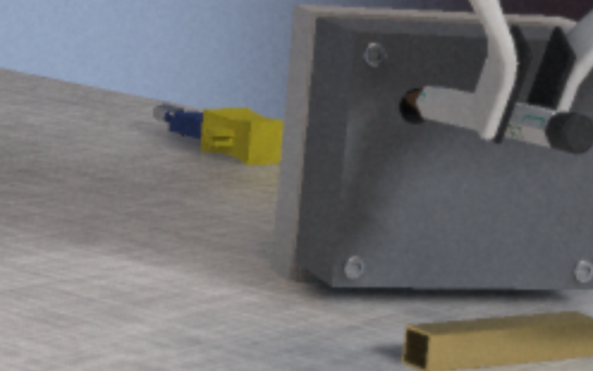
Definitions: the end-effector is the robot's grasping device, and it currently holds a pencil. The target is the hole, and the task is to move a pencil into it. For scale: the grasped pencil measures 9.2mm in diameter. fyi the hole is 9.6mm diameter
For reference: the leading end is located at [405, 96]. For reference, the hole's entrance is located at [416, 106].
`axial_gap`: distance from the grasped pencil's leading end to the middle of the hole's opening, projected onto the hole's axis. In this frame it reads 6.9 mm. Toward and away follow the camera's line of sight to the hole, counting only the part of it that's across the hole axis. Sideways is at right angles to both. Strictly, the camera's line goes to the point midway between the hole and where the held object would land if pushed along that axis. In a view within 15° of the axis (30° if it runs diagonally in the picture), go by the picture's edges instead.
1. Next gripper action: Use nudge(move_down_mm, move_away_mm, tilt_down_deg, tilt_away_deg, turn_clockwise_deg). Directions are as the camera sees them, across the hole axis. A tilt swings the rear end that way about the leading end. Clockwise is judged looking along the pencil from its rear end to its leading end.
nudge(1.2, 7.1, 5, -2, 0)

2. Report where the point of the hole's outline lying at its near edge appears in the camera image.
[401, 99]

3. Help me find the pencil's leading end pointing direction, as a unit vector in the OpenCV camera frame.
[-0.35, -0.16, 0.92]

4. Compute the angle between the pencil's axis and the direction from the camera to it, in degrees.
26

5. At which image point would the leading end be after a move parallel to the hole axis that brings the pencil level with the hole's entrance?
[395, 92]
